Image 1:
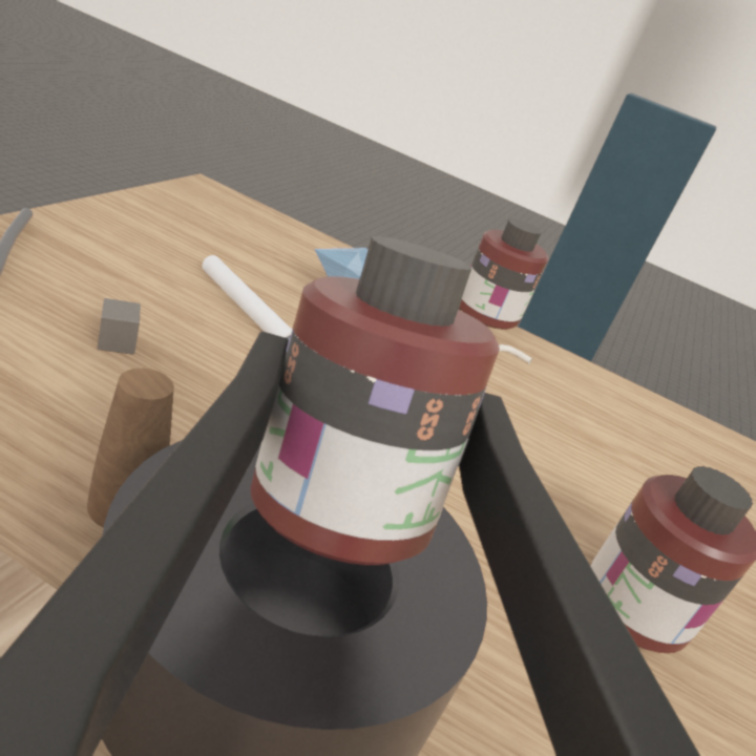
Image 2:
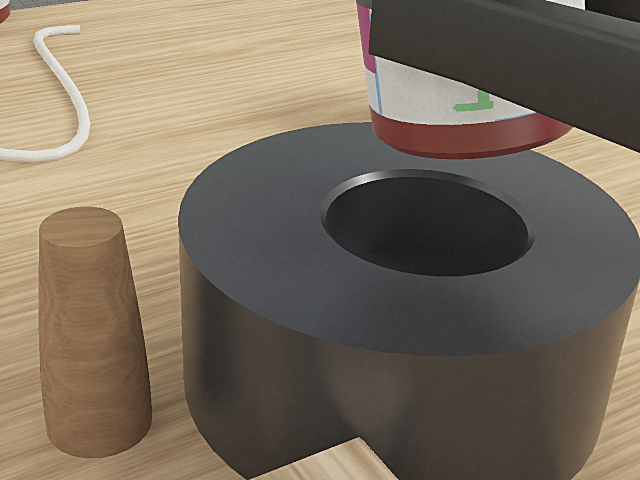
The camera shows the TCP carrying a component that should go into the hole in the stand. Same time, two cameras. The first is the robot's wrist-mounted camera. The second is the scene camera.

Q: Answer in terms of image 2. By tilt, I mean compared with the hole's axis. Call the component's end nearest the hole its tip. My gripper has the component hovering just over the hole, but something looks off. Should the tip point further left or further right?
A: Further left.
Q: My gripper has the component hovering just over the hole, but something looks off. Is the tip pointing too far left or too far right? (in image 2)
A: Too far right.
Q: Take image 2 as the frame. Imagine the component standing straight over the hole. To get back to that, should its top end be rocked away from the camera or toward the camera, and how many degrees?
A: Toward the camera, 4 degrees.
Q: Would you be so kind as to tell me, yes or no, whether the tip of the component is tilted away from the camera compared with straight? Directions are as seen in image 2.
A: No
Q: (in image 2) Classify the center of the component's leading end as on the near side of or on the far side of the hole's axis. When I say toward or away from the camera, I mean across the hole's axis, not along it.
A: near side
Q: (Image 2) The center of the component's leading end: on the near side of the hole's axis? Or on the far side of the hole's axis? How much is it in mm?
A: 2.3 mm to the near side
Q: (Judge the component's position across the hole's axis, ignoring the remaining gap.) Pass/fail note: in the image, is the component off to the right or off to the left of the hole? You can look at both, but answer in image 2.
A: Off to the right
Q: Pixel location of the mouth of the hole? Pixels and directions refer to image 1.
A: (311, 558)
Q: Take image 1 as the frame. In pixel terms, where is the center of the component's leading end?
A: (340, 513)
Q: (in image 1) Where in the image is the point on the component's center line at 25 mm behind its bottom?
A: (370, 416)
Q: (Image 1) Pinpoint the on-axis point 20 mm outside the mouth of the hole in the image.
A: (332, 502)
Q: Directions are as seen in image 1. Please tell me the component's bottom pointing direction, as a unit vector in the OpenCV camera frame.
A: [-0.28, 0.91, 0.30]
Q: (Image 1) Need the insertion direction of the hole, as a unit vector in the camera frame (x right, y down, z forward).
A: [-0.30, 0.81, 0.50]
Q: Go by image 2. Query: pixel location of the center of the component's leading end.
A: (478, 124)
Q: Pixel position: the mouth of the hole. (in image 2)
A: (427, 217)
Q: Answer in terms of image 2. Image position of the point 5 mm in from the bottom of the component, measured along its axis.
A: (476, 100)
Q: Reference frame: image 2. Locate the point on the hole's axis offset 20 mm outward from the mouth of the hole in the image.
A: (437, 135)
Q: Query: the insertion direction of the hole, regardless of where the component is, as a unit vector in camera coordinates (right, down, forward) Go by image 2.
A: [-0.05, 0.86, 0.51]
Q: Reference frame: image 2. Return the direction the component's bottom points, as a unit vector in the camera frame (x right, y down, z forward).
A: [0.14, 0.90, 0.42]
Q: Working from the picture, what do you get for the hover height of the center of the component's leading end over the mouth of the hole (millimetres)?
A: 24.5
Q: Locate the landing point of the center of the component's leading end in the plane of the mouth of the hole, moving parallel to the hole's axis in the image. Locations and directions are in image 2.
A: (463, 227)
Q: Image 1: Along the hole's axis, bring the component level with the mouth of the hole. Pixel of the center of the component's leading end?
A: (313, 584)
